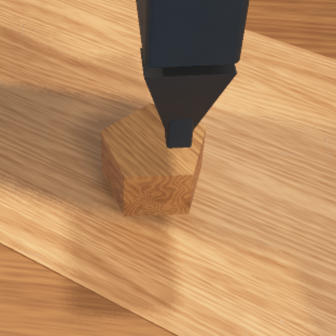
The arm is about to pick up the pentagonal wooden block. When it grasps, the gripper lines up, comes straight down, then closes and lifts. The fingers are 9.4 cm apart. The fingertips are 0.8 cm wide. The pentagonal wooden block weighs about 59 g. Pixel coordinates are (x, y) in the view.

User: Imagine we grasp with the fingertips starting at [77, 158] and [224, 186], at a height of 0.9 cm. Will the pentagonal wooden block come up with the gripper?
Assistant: Yes.
